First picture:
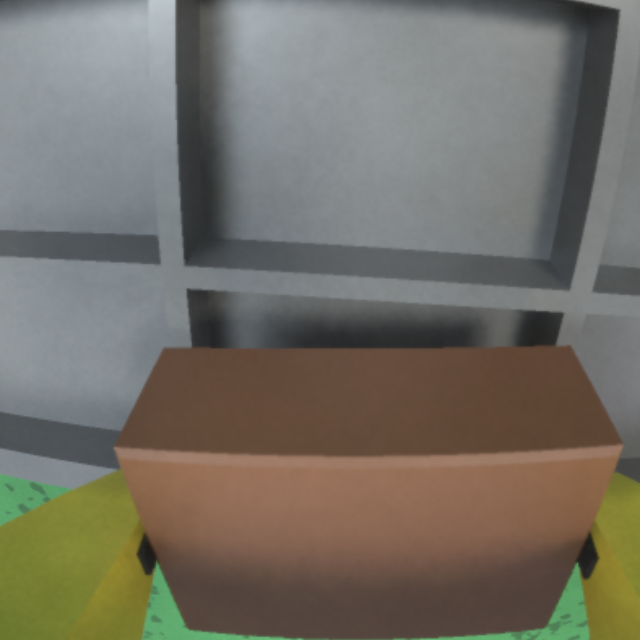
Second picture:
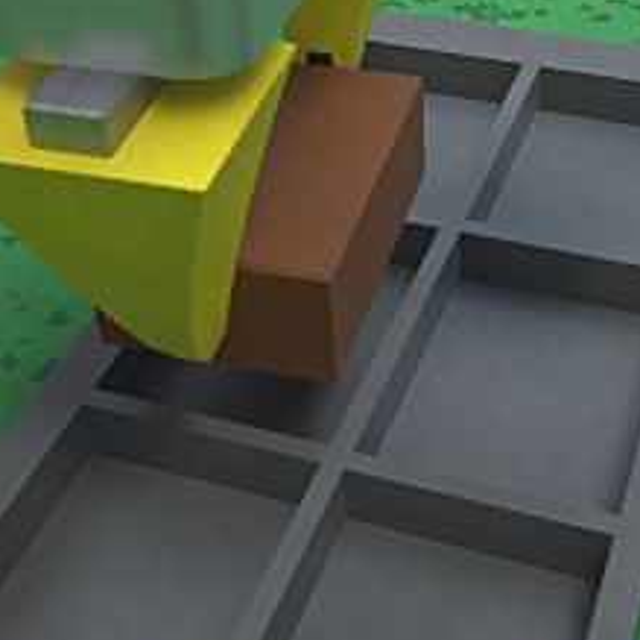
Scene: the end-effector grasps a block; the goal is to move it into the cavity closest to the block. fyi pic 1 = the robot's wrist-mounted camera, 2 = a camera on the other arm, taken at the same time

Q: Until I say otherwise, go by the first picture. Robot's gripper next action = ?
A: Turn the block 3.9° clockwise, as seen from its tail end. Then push it straight in.

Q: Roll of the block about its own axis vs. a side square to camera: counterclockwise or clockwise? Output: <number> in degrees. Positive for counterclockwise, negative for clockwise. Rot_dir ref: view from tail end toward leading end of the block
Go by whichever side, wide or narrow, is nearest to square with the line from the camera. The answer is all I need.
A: -0.8
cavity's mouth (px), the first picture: [368, 411]
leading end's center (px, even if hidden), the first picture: [367, 453]
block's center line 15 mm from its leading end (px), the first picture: [368, 534]
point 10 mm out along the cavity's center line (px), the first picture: [367, 454]
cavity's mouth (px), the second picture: [278, 302]
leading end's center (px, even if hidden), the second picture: [275, 255]
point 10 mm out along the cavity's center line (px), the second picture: [273, 256]
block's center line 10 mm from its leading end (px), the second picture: [269, 207]
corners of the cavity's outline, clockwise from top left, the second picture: [236, 189], [440, 227], [329, 445], [93, 388]
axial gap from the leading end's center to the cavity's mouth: 10.1 mm
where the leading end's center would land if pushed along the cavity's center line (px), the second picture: [279, 302]
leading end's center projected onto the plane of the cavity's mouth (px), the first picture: [367, 409]
